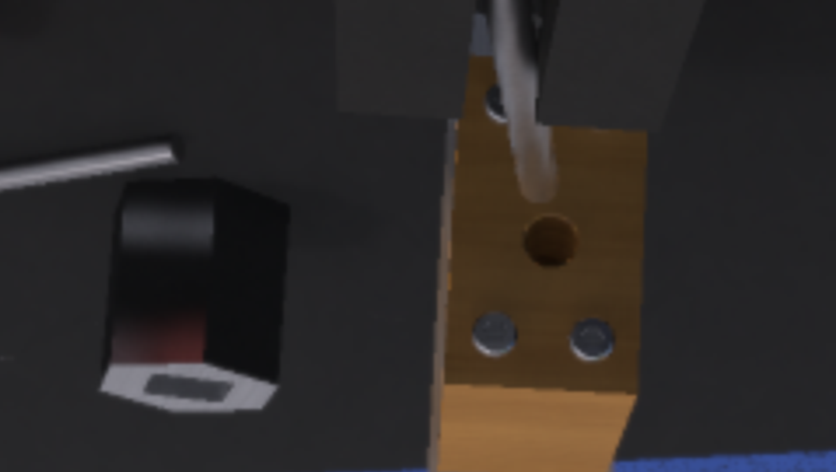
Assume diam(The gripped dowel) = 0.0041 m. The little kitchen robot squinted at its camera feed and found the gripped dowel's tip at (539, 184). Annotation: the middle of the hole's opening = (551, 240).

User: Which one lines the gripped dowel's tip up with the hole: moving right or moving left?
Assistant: Right

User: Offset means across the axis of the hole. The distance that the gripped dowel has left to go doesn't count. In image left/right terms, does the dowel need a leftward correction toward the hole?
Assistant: No

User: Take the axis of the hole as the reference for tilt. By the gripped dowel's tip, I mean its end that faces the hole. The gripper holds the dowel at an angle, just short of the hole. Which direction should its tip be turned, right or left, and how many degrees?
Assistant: Left, 7 degrees

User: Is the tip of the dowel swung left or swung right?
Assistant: It's swung right.

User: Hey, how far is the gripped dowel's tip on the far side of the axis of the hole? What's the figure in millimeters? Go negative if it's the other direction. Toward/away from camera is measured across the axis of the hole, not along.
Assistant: +2.2

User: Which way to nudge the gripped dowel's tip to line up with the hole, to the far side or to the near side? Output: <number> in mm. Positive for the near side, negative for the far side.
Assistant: +2.2

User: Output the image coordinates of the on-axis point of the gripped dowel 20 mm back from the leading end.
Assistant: (525, 103)

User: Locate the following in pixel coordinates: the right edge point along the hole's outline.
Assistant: (576, 244)

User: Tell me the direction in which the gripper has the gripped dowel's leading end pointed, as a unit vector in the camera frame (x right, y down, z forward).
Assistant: [0.11, 0.19, 0.98]

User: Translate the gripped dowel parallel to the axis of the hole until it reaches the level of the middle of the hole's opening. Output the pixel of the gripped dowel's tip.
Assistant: (534, 217)
